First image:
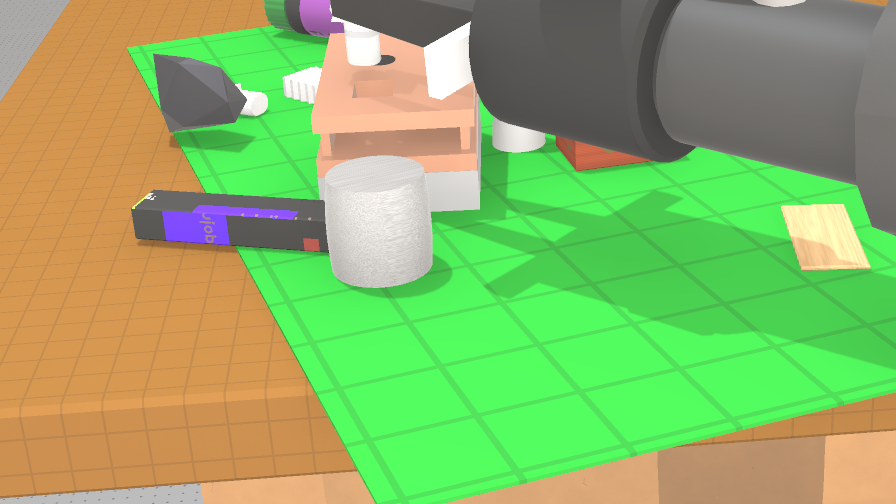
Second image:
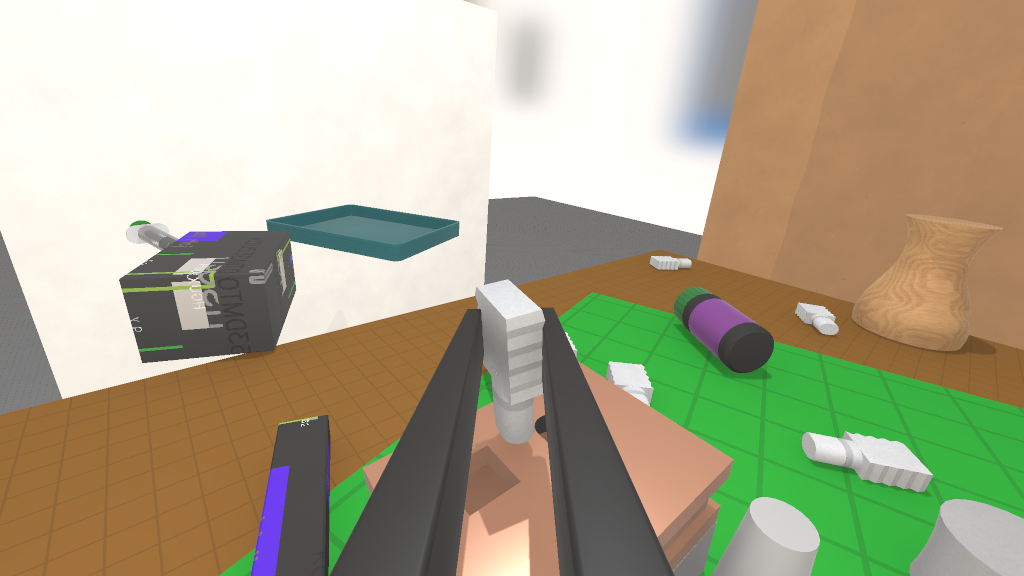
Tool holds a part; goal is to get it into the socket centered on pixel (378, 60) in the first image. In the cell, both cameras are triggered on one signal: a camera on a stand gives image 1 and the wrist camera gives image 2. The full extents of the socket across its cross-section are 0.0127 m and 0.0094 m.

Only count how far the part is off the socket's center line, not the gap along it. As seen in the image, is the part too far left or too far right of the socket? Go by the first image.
Too far left

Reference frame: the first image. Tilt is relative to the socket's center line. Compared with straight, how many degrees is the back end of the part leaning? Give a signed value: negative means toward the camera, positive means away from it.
-2.9°

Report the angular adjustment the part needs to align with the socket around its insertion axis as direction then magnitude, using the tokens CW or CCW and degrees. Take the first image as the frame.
CCW 12.6

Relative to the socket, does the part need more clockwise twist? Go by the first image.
No.

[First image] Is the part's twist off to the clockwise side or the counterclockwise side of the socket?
clockwise

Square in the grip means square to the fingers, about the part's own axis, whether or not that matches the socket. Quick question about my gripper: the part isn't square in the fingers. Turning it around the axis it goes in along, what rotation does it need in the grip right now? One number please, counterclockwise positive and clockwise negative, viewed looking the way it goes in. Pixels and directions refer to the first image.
-25.3°

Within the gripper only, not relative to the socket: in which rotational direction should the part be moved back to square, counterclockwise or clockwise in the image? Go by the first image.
Clockwise

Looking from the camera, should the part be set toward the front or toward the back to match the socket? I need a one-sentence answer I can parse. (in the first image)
It should be set toward the back.
